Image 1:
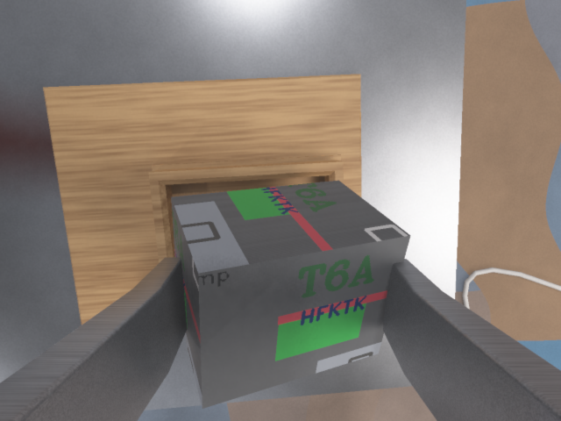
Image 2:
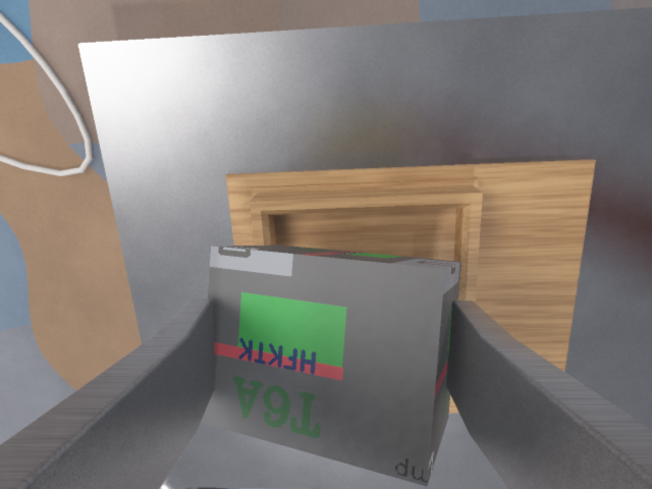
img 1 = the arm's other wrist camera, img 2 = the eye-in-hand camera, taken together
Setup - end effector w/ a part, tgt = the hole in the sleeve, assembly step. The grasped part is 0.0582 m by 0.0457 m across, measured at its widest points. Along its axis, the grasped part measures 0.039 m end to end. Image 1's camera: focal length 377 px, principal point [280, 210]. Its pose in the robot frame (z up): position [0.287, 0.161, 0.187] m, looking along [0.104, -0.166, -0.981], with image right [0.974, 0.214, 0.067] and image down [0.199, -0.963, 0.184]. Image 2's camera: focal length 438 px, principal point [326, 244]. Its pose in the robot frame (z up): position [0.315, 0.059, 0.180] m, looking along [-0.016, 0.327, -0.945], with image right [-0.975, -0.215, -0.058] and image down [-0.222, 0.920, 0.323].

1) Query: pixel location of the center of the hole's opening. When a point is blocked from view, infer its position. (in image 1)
[252, 245]
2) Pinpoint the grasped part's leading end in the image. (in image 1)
[258, 246]
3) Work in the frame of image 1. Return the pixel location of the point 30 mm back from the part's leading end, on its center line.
[293, 300]
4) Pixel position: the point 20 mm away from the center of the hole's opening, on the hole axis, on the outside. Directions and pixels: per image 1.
[252, 260]
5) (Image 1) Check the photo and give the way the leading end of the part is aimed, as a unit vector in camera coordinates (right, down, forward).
[-0.38, -0.45, 0.80]
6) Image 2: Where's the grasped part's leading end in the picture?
[359, 325]
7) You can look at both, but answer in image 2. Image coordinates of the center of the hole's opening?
[365, 285]
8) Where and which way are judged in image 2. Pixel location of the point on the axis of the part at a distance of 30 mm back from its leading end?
[322, 345]
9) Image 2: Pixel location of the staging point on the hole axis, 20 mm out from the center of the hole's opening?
[367, 312]
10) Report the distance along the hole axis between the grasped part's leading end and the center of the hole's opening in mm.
19.1 mm
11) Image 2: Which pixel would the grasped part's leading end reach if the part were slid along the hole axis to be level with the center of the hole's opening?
[358, 298]
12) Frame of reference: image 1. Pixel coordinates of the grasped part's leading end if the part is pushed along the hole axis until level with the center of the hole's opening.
[258, 233]
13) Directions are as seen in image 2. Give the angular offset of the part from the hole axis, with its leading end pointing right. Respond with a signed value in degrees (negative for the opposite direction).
+18
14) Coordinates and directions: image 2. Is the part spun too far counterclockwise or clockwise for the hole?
Clockwise
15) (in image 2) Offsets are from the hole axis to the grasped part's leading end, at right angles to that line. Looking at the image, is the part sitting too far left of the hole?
Yes
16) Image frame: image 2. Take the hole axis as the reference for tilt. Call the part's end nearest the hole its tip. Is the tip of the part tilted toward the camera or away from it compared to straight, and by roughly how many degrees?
Away from the camera, 20°
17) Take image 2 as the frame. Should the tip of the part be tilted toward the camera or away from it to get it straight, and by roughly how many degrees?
Toward the camera, 20°
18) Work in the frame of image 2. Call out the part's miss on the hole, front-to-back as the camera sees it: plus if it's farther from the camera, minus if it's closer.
+4.8 mm
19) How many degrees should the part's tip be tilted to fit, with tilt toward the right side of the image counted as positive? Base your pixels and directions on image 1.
19°
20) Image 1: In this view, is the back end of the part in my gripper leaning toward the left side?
No
